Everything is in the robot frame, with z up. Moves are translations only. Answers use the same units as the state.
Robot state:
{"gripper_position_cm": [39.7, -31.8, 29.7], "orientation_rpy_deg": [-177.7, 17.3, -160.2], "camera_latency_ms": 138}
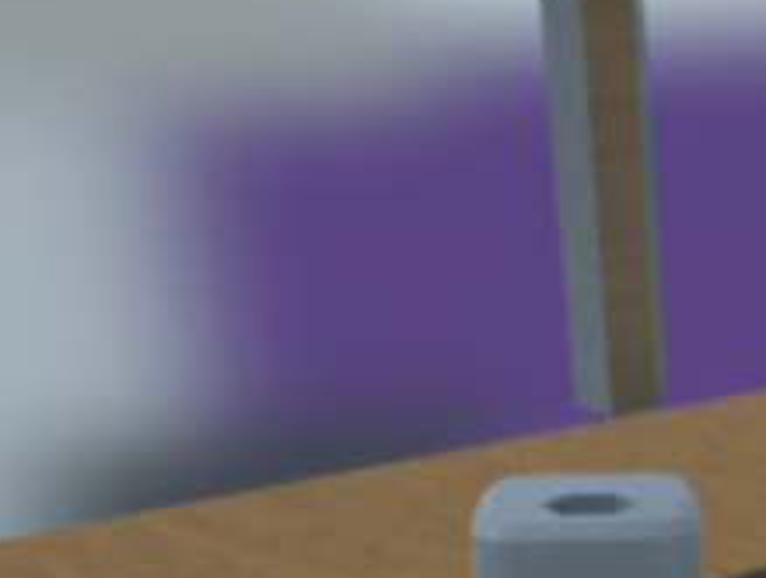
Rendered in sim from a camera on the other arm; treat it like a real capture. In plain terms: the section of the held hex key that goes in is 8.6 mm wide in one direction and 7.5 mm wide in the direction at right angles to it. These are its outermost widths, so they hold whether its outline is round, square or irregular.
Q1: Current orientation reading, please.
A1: [-177.7, 17.3, -160.2]

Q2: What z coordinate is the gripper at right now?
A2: 29.7 cm
